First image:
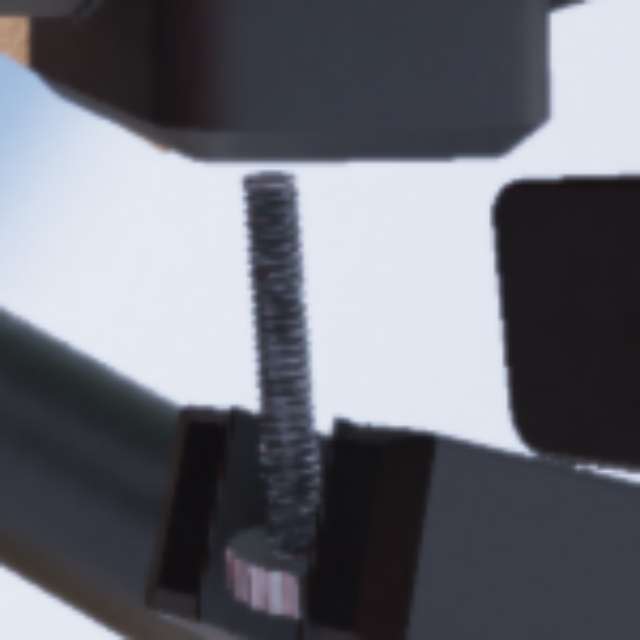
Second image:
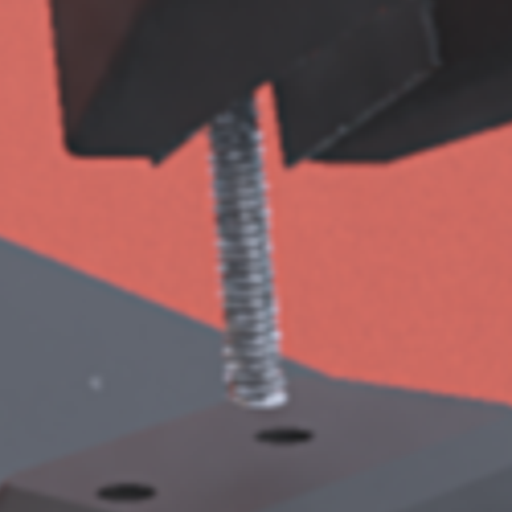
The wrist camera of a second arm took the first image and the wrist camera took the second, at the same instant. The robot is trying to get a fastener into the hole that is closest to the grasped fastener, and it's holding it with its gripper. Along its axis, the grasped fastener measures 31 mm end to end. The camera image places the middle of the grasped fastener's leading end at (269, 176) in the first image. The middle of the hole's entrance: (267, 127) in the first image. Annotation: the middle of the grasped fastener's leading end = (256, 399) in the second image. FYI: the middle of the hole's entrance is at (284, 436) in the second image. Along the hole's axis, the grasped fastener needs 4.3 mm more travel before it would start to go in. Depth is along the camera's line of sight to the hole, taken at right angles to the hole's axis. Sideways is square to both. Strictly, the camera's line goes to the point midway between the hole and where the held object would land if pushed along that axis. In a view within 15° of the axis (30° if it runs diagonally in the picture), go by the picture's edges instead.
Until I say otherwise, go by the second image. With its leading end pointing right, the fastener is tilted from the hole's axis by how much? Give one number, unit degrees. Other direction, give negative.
-1.7

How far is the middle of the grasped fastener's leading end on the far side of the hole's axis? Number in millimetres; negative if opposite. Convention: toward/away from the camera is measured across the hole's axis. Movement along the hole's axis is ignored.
-4.6

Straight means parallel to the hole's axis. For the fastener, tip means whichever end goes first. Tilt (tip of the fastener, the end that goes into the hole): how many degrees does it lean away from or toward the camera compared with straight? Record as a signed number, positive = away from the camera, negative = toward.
4.1°

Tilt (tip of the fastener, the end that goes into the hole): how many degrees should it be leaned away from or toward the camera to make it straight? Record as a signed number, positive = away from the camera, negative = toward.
-4.1°

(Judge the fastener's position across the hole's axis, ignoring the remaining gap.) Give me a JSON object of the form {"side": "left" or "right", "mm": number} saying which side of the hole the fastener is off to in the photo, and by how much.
{"side": "left", "mm": 1.6}

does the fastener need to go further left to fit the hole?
no
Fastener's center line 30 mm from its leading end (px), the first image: (298, 573)
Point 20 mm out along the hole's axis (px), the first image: (271, 407)
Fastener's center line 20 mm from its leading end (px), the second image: (234, 139)
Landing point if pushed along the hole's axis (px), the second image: (262, 454)
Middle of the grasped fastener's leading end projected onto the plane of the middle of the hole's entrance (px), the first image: (268, 118)
